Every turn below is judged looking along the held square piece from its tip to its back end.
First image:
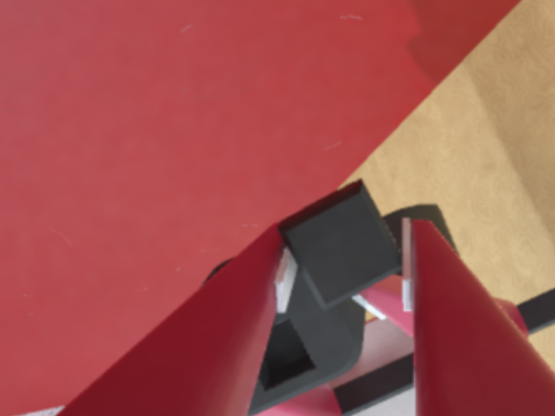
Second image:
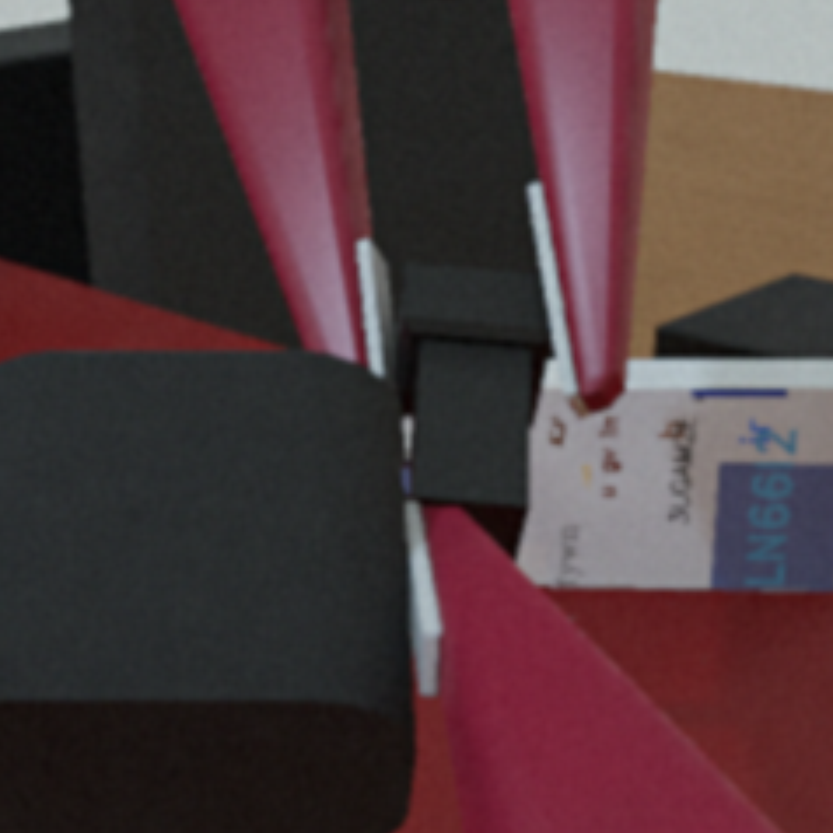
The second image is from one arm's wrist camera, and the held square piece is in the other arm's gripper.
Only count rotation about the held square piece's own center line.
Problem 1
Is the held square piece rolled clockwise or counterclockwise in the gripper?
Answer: Clockwise
